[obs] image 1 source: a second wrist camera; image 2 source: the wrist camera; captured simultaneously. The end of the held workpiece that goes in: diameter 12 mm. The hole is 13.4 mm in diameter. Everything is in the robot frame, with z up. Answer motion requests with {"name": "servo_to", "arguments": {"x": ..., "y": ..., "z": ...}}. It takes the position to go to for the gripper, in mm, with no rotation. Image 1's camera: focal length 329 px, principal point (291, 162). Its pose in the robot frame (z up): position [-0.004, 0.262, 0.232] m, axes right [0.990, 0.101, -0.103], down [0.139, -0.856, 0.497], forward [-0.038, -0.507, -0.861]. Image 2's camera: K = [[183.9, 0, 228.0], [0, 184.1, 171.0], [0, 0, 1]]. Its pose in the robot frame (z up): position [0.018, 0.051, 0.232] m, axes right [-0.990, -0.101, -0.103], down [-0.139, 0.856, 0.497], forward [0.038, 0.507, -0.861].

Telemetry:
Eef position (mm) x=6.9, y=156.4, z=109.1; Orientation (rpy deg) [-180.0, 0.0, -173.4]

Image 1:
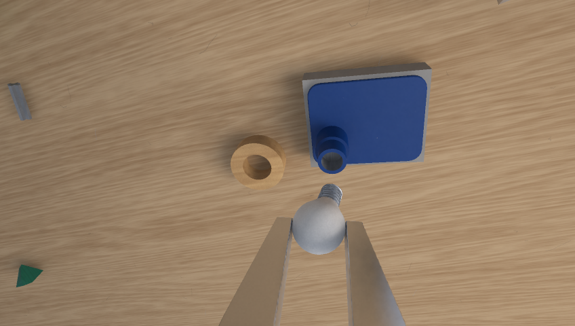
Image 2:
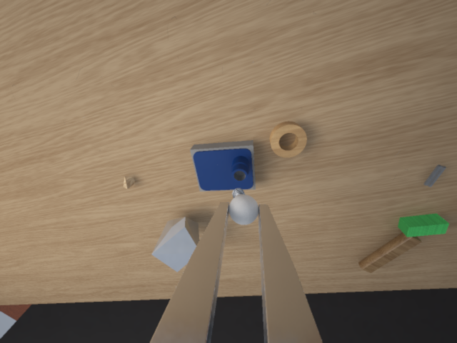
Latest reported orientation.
[-180.0, 0.0, -173.4]

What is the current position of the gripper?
x=6.9, y=156.4, z=109.1

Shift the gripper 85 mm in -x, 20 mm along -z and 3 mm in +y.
{"name": "servo_to", "arguments": {"x": -78.1, "y": 159.4, "z": 89.1}}

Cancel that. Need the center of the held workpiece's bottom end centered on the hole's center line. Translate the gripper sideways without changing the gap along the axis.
{"name": "servo_to", "arguments": {"x": 7.0, "y": 156.4, "z": 109.1}}
